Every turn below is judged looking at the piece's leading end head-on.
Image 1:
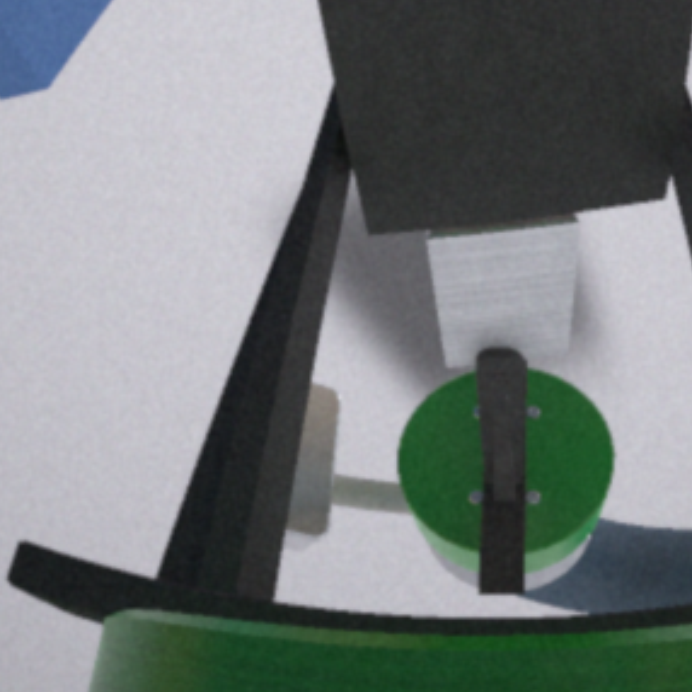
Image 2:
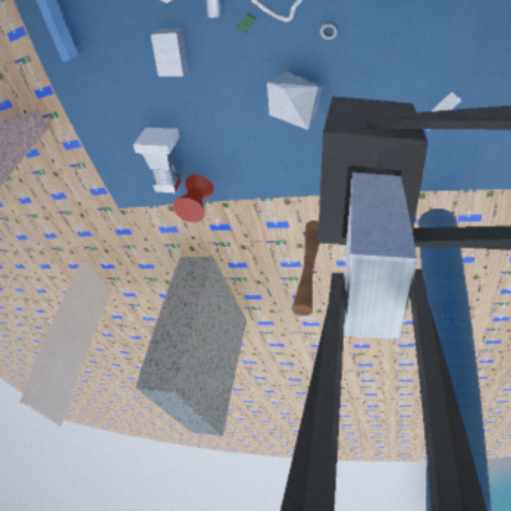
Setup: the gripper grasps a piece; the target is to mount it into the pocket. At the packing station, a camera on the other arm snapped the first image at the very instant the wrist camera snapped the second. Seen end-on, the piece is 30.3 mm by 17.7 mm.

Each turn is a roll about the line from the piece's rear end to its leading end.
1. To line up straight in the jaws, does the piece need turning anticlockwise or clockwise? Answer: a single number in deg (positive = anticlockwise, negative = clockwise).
-8
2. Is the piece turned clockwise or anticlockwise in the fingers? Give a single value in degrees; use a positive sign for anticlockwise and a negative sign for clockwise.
8
